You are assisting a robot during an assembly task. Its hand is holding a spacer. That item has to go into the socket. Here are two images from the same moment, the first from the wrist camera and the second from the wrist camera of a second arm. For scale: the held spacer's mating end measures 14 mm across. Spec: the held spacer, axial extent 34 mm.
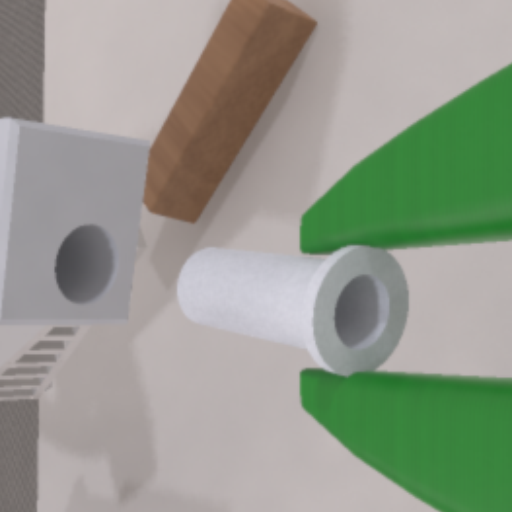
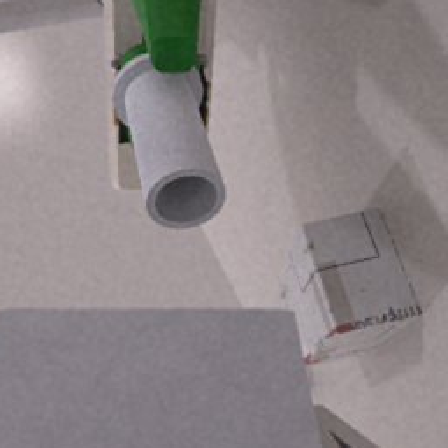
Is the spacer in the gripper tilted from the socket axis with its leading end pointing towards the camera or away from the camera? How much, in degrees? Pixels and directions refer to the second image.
1.4 deg towards

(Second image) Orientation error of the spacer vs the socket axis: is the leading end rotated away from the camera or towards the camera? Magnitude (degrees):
1.4 deg towards

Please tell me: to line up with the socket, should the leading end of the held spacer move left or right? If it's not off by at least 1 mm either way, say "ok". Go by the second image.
left

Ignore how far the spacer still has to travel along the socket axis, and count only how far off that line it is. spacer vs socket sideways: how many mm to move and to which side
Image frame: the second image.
3.3 mm, left

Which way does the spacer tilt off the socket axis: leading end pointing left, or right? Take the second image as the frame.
right

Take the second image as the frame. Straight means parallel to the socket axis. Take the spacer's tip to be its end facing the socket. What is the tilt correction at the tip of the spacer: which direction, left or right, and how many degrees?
Left, 8.0°

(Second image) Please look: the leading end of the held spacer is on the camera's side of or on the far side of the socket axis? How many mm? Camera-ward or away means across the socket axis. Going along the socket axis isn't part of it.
0.4 mm to the far side
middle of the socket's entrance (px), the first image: [87, 264]
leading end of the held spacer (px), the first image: [208, 286]
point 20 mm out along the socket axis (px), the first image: [153, 278]
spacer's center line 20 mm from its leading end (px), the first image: [291, 300]
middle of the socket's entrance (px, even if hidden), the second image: [172, 358]
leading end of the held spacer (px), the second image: [186, 200]
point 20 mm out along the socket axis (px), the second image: [168, 247]
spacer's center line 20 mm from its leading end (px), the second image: [167, 130]
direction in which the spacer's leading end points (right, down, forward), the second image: [0.14, 0.68, -0.72]
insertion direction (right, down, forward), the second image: [0.00, 0.71, -0.70]
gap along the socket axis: 30.9 mm
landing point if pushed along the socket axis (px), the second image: [196, 358]
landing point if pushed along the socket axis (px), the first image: [100, 264]
